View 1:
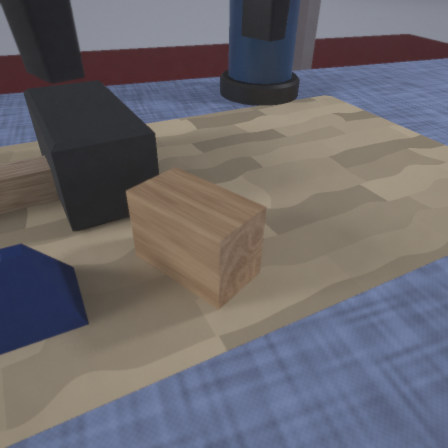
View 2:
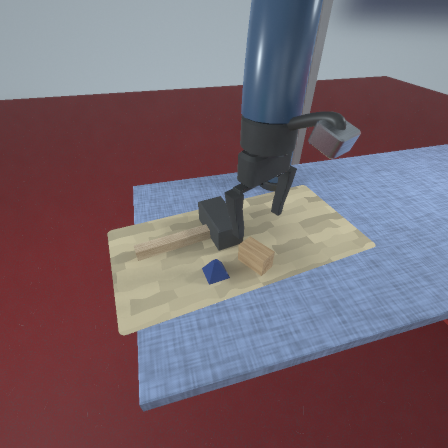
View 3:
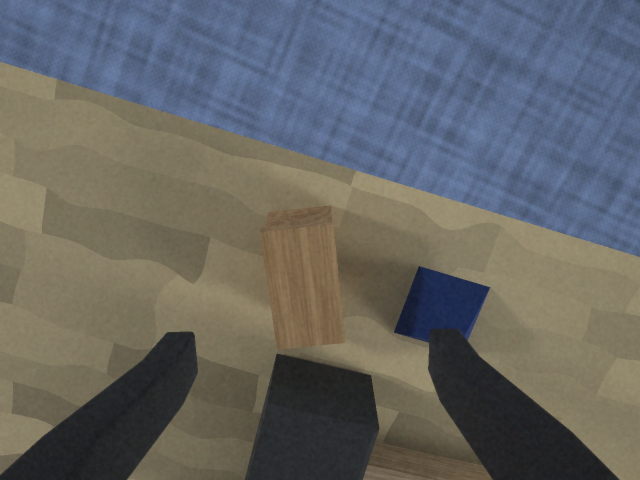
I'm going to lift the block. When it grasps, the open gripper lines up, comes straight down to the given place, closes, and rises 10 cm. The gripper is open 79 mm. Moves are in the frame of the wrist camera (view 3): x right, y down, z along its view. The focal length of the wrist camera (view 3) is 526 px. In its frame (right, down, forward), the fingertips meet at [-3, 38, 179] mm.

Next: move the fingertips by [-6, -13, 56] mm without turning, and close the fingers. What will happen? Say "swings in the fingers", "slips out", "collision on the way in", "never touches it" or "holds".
never touches it
